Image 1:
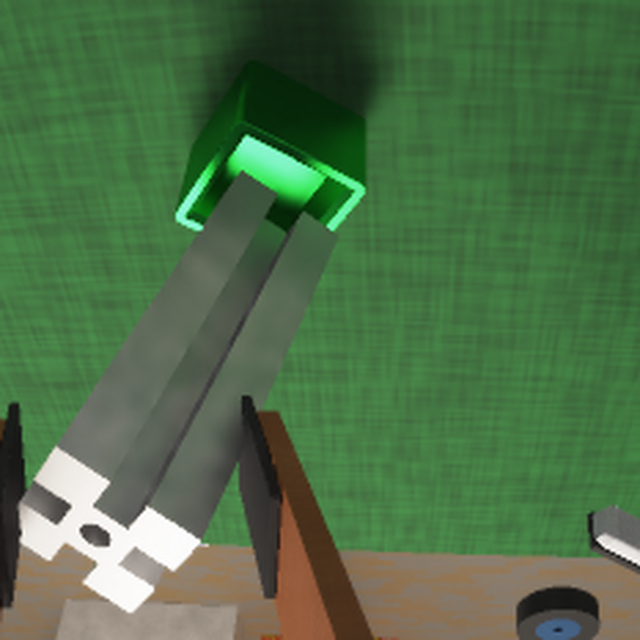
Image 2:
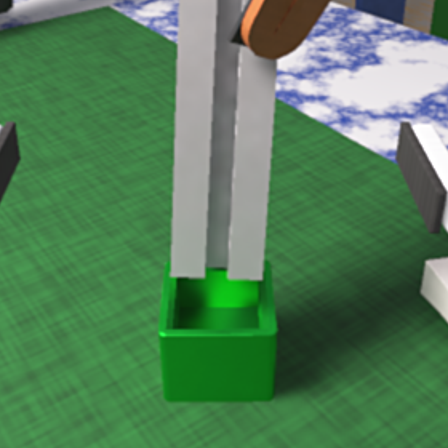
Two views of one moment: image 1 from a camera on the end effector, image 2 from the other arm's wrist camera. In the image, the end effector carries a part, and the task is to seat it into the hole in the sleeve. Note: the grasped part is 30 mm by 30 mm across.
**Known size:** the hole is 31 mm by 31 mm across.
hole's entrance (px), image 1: (268, 203)
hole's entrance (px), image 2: (217, 294)
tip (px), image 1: (261, 241)
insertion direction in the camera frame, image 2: [0.02, 0.86, 0.51]
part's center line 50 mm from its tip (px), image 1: (200, 349)
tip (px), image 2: (216, 259)
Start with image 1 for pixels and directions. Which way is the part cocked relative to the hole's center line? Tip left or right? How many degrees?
right, 11°
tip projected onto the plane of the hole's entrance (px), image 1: (267, 204)
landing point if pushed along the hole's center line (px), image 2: (216, 294)
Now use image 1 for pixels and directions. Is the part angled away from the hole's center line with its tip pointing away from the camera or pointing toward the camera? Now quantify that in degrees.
away, 9°
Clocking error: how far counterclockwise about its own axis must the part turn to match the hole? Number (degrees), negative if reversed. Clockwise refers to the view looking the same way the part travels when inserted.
-1
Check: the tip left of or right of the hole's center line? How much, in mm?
left, 0.2 mm
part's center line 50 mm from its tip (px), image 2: (223, 118)
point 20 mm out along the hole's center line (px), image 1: (261, 250)
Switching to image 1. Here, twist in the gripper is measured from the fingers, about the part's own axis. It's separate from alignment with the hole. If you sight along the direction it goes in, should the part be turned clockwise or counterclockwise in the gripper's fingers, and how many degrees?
Counterclockwise, 27 degrees
